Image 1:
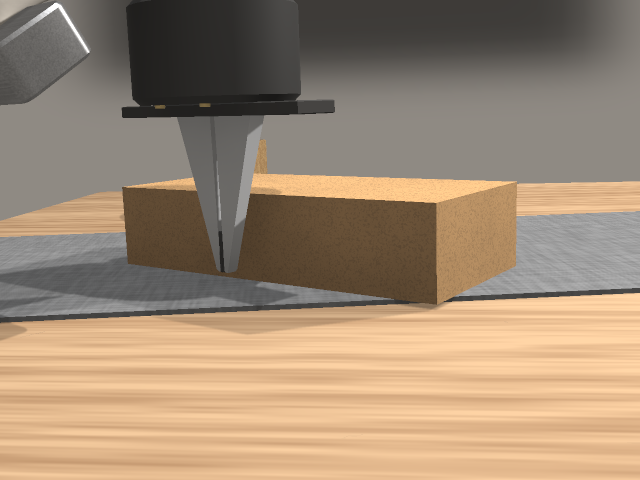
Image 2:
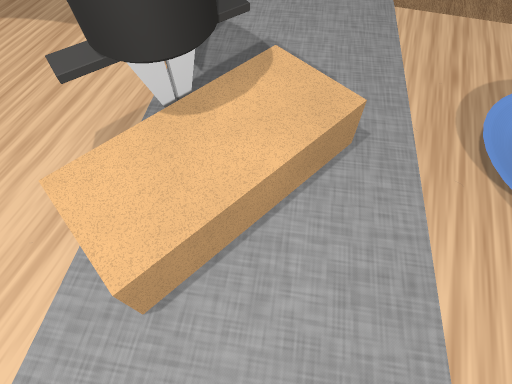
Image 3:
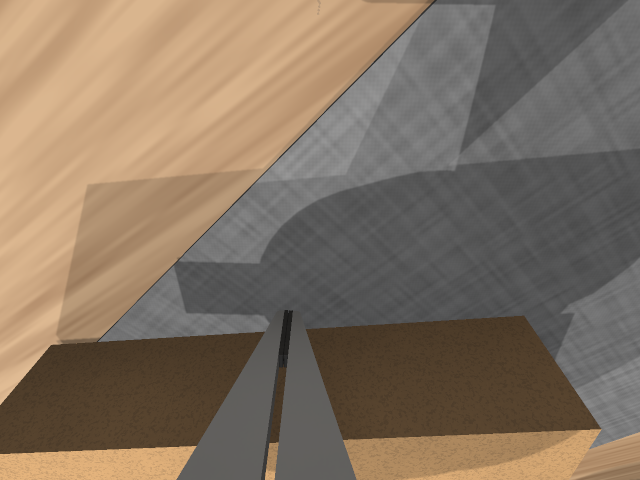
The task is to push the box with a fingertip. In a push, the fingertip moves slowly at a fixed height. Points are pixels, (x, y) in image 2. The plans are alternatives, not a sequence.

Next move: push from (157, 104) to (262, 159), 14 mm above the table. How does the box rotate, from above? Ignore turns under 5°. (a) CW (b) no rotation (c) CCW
a

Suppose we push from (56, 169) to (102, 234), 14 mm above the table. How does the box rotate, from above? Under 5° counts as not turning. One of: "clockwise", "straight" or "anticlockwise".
anticlockwise

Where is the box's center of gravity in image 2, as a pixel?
(219, 158)

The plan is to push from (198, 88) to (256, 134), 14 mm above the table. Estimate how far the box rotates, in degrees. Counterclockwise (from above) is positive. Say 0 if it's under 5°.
-20

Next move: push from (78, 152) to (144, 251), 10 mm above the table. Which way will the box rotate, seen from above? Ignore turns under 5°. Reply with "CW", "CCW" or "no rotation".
CCW

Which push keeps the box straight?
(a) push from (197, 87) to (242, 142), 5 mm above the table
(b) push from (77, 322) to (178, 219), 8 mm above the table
(b)
